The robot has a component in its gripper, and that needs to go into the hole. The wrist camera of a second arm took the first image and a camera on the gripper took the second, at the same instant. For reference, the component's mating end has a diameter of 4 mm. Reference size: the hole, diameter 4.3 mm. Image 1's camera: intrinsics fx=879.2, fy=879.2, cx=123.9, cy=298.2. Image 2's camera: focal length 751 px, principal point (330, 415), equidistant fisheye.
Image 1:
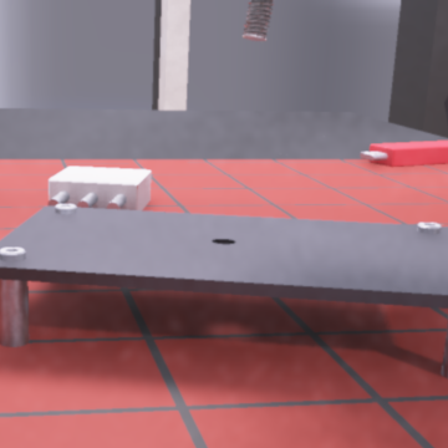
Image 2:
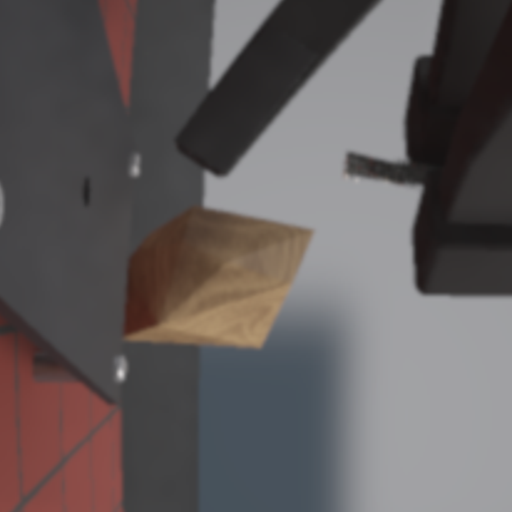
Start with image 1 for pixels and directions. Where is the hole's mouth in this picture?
(223, 241)
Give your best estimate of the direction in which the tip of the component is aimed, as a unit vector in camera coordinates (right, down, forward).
[-0.17, 0.97, 0.16]
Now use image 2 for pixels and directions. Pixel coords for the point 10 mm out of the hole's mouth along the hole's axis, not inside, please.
(160, 191)
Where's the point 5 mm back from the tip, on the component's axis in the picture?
(383, 170)
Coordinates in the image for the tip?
(345, 164)
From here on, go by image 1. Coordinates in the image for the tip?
(254, 38)
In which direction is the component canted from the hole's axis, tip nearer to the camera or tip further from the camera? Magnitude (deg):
nearer, 9°
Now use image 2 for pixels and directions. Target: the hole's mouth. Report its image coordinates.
(86, 191)
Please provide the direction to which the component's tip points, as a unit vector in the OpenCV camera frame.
[-0.99, -0.16, 0.03]
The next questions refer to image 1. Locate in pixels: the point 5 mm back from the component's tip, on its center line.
(260, 6)
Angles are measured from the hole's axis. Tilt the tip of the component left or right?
Right
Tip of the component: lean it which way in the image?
Right
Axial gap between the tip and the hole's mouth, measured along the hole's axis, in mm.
34.0 mm
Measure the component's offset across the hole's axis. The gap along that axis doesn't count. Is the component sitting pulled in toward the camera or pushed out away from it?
Pulled in toward the camera, 3.3 mm.
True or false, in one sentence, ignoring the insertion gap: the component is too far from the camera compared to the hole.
False, it is not too far from the camera.
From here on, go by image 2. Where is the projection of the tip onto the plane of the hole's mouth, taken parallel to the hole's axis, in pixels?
(84, 159)
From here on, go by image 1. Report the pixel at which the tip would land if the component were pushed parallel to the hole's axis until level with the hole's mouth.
(241, 246)
